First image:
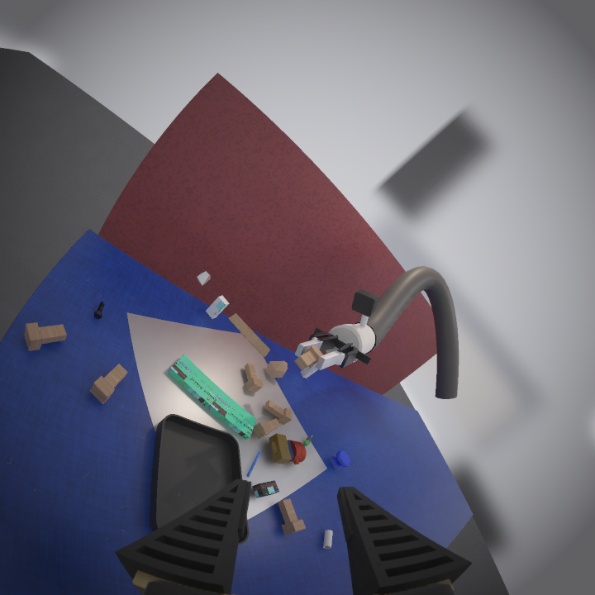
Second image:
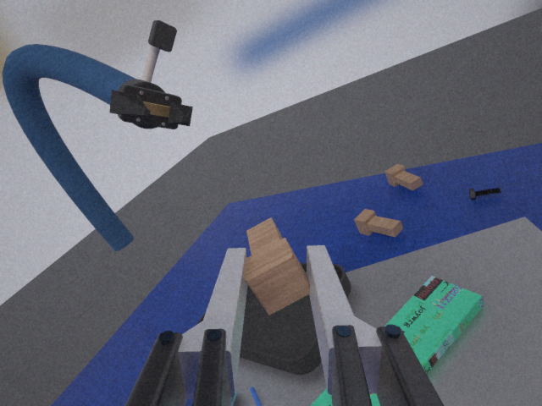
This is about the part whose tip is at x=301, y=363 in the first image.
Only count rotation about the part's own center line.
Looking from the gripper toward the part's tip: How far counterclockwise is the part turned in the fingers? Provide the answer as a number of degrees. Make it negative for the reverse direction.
25

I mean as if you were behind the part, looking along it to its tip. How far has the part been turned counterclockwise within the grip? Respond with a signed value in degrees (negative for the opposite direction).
25
